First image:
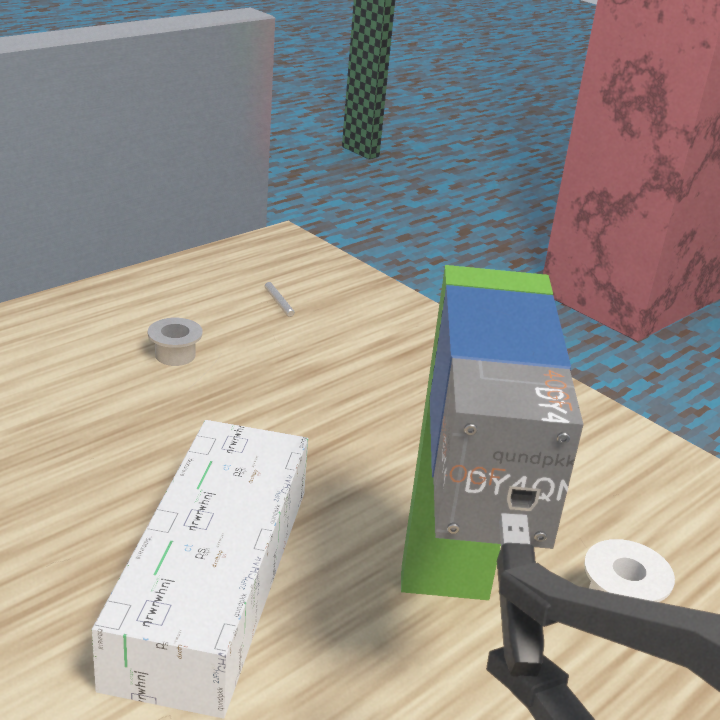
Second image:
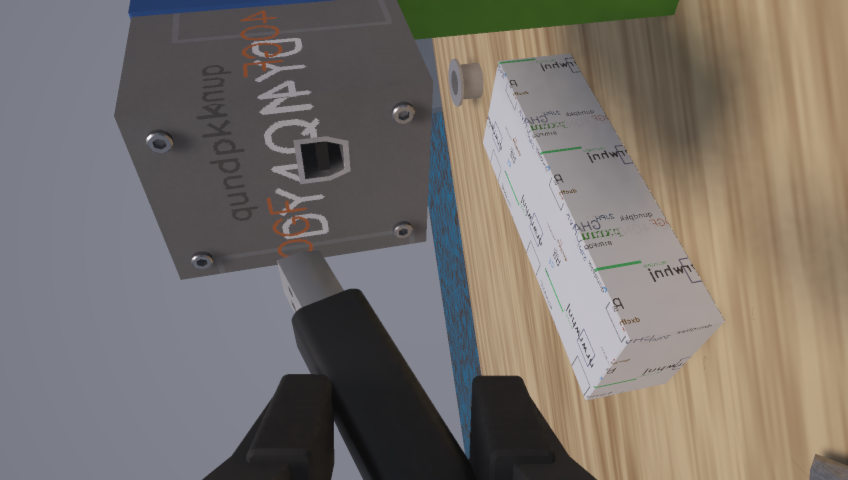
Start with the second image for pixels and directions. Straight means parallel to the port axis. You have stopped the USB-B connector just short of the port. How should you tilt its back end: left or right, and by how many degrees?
Left, 16°
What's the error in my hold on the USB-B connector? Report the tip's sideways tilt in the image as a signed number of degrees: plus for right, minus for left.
-16°
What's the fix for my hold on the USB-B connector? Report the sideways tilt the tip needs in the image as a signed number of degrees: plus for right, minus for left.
16°
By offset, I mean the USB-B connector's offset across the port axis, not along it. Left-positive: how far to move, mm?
-7 mm
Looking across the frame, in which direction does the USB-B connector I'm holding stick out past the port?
To the left.
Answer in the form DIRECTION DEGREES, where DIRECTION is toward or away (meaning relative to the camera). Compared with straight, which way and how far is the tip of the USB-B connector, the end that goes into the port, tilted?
away 2
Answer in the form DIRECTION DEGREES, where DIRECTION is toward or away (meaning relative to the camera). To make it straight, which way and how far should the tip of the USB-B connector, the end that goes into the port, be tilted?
toward 2
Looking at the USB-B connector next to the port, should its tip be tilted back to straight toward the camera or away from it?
Its tip should be tilted back toward the camera.
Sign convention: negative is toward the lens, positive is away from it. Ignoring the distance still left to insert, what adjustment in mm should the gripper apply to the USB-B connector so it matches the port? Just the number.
-6
